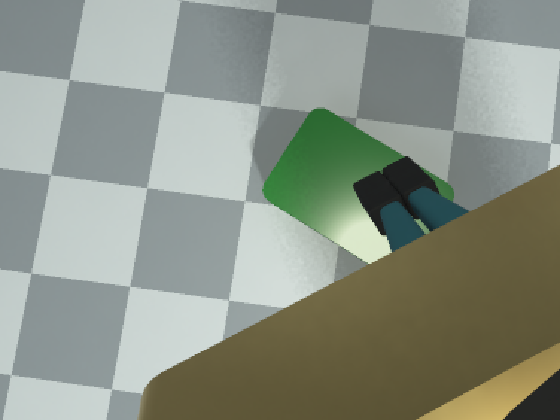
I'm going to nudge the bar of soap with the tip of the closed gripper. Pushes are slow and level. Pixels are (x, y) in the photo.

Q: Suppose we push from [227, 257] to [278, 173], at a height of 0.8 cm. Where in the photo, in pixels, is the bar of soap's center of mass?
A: [358, 194]

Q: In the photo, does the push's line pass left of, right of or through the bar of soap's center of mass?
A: Left of it

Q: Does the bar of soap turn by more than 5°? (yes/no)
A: yes
